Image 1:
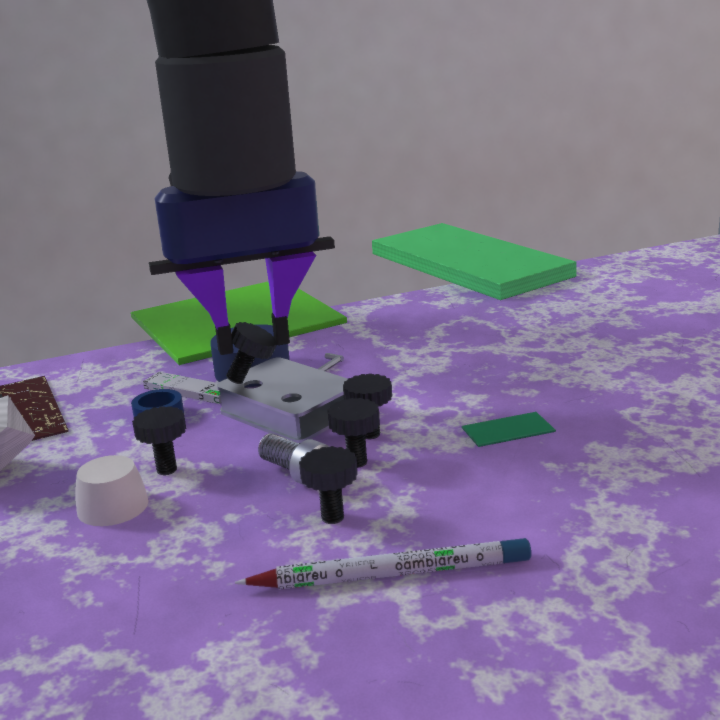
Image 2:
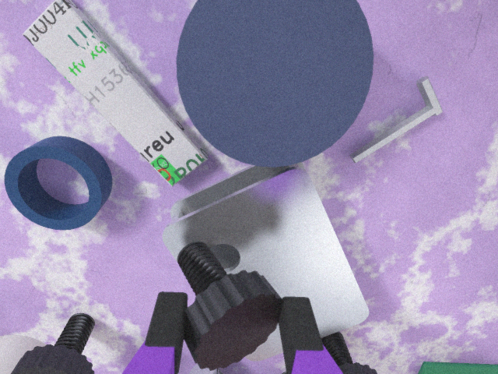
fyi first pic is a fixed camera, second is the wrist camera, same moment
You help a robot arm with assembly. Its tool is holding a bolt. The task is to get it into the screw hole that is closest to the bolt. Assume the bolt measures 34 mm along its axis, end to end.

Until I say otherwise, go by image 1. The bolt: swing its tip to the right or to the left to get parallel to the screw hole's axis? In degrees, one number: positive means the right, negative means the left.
30
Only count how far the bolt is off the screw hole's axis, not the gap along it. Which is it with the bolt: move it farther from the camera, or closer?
Move it closer to the camera, 3 mm.
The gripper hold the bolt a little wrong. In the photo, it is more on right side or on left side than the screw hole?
Left side
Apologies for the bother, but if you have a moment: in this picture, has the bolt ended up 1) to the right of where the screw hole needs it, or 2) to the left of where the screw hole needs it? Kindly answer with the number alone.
2
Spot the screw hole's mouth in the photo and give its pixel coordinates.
(252, 384)
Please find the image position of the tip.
(234, 379)
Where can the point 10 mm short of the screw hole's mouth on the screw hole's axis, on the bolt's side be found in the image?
(251, 369)
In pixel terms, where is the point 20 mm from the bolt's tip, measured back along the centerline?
(247, 353)
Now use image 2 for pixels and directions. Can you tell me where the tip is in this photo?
(192, 253)
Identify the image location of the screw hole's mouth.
(223, 258)
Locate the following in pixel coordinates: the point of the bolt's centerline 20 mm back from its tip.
(218, 295)
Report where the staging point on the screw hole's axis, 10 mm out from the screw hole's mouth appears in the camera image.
(222, 276)
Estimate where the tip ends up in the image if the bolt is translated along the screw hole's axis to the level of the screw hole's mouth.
(193, 247)
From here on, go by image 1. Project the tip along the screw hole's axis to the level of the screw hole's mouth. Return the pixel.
(235, 384)
